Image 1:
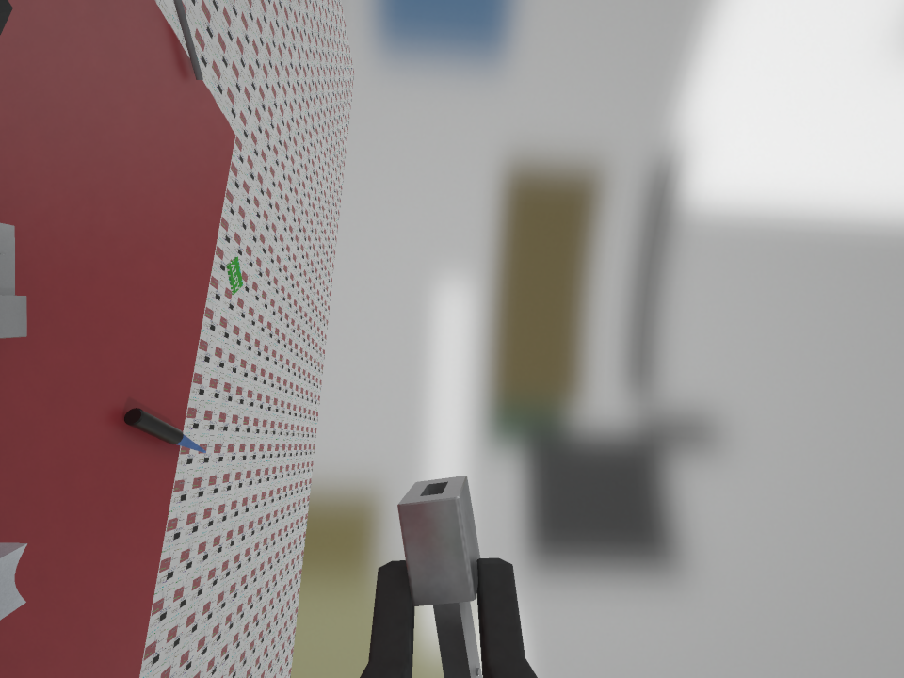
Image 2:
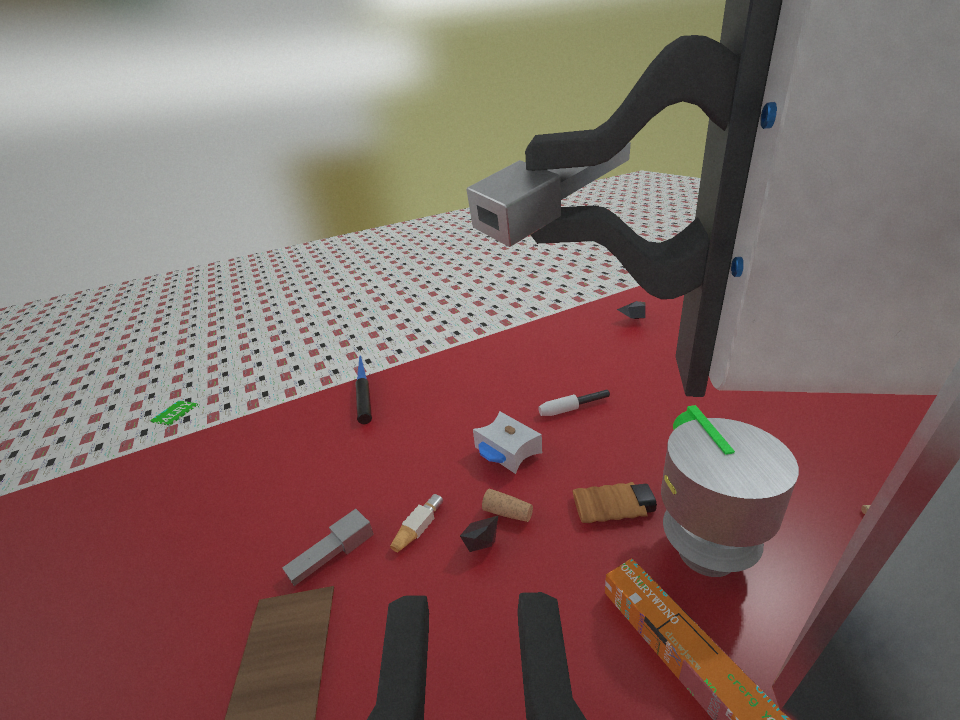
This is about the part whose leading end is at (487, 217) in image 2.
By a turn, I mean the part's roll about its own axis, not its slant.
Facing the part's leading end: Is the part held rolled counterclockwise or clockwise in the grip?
Clockwise
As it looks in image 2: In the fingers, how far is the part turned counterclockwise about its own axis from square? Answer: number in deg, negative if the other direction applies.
-9
